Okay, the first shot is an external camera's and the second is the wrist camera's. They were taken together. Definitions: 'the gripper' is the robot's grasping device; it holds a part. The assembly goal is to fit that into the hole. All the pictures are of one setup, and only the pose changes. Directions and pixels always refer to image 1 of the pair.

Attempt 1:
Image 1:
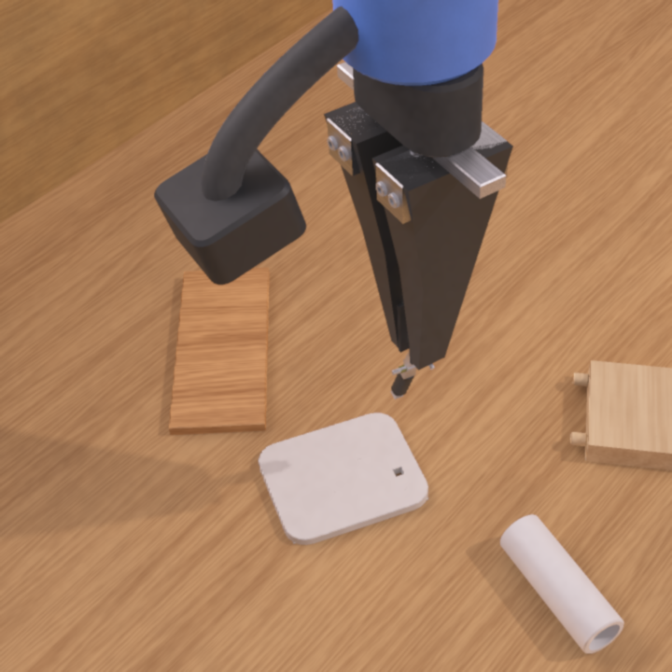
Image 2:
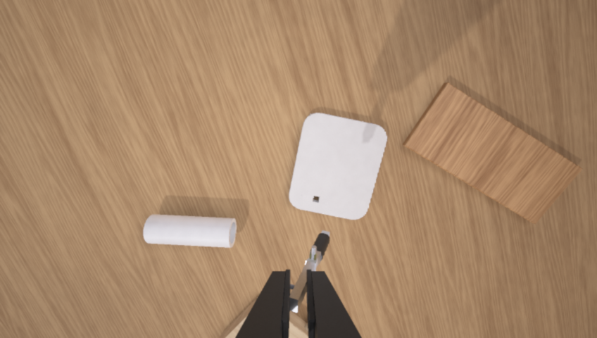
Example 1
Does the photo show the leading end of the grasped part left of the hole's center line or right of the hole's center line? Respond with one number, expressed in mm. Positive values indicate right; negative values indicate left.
-0.6

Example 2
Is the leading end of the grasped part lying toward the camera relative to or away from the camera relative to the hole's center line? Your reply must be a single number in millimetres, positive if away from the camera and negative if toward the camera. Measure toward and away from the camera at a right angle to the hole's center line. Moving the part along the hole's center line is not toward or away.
+3.9
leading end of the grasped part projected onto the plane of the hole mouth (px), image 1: (397, 465)
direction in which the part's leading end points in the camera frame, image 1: [-0.18, 0.51, 0.84]
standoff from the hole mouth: 55.3 mm

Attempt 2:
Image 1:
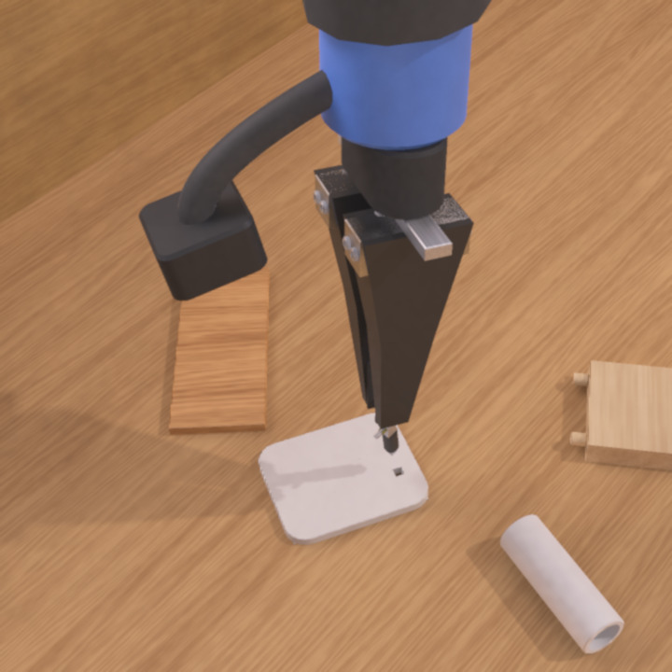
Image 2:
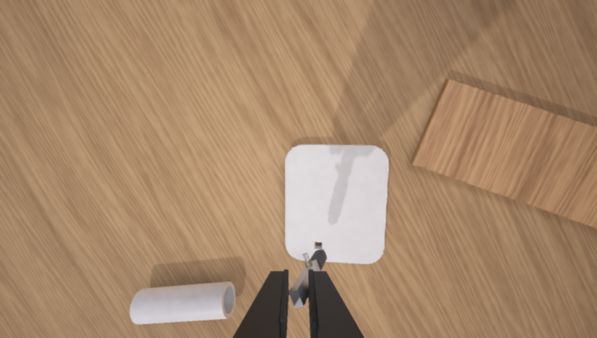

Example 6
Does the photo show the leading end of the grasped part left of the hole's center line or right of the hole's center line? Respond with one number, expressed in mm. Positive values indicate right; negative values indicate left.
-3.2

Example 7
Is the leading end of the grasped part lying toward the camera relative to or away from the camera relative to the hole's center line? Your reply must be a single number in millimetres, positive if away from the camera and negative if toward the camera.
+1.7
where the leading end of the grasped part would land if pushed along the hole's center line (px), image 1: (392, 468)
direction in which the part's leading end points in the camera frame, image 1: [0.10, 0.54, 0.84]
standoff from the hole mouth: 15.0 mm

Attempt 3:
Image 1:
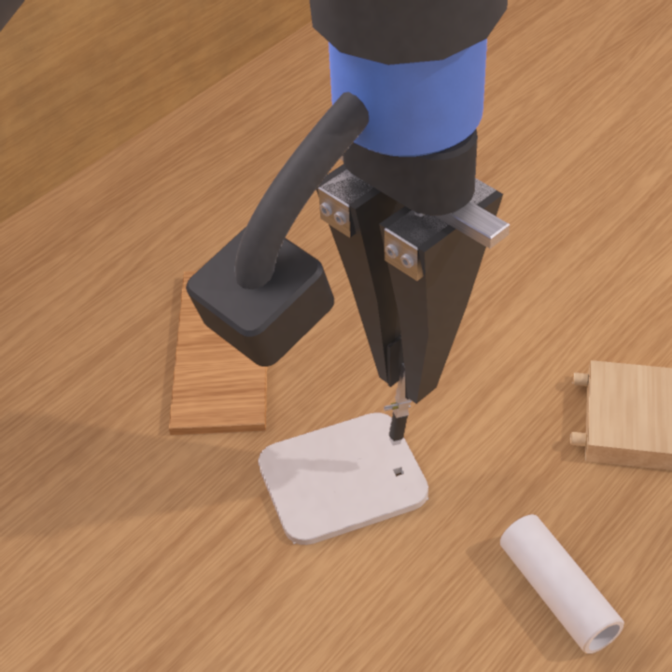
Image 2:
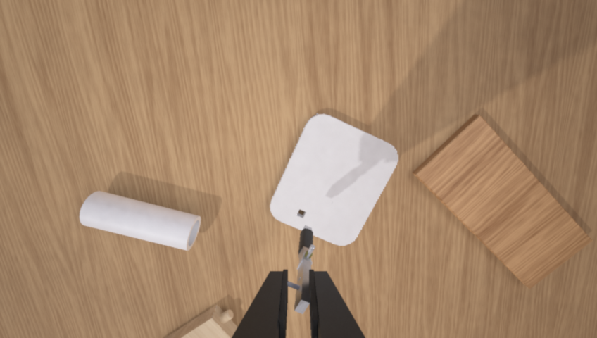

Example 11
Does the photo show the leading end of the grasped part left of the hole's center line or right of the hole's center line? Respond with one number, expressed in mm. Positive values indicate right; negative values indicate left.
-1.6

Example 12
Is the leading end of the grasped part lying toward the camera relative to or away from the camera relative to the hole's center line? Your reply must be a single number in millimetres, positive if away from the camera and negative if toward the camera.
+2.7
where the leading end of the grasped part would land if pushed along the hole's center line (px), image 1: (395, 467)
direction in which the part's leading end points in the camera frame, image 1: [-0.09, 0.72, 0.69]
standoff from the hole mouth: 20.6 mm

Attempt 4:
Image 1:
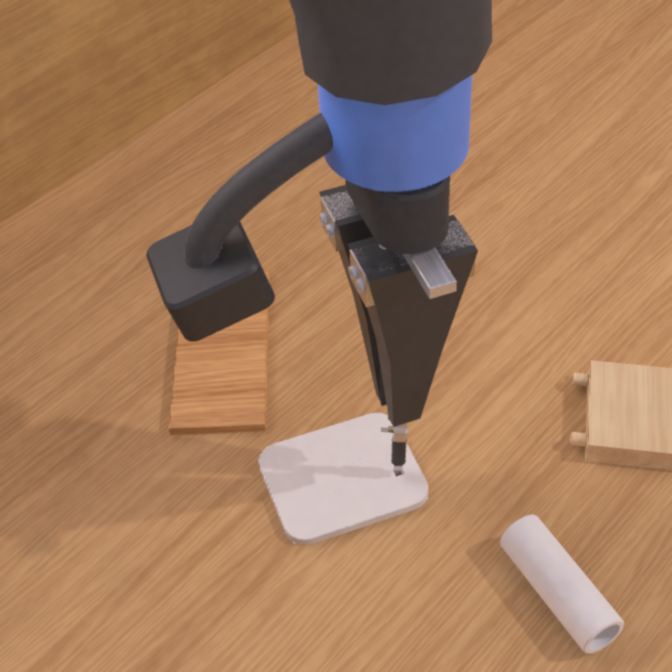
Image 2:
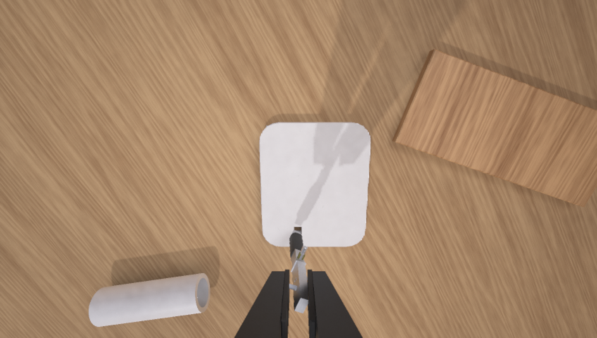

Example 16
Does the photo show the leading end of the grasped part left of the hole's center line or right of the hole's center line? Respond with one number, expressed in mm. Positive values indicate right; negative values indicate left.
-0.2

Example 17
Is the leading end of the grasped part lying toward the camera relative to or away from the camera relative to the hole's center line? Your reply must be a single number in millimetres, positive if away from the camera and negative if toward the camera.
-1.5
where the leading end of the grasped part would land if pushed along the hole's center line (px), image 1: (398, 473)
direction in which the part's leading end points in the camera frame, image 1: [0.01, 0.74, 0.67]
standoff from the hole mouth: 5.5 mm
